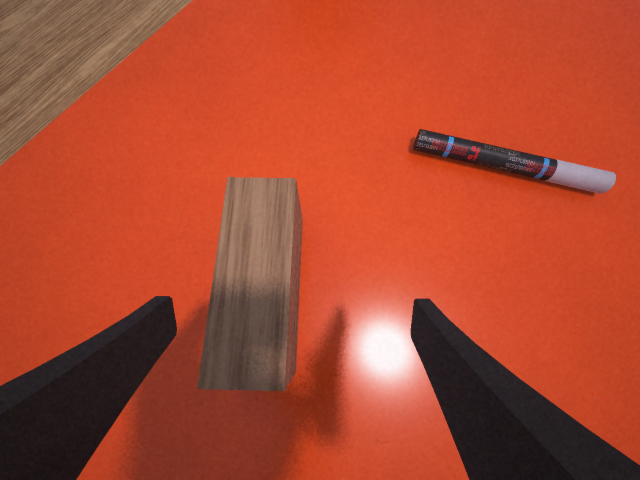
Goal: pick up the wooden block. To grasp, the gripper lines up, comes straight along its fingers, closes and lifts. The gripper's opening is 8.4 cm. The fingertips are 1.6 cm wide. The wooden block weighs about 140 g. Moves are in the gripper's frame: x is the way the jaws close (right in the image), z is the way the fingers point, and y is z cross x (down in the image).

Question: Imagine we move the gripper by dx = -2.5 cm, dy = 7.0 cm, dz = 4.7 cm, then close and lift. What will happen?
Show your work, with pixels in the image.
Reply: Open fingertips: (189, 375) and (332, 377)
Their height above the table: 1.1 cm
Way in: clear.
The fingers overlap it by 0.9 cm from their tips.
Width at the pads: 3.6 cm
Once gripped, the pads press on it head-on.
Weight: about 140 g
Center of mass: (264, 281)
The pads can hold that.
Answer: It's held firmly, and lifts cleanly.

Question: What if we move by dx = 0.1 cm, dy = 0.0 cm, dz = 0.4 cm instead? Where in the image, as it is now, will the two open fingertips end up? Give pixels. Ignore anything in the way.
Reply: (183, 307) and (412, 310)

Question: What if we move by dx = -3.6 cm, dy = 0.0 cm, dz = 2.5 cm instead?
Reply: (122, 282) and (312, 284)

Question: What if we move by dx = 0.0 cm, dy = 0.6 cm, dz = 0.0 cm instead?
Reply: (177, 330) and (410, 332)

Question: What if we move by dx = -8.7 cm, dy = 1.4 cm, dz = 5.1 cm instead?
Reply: (66, 283) and (220, 285)
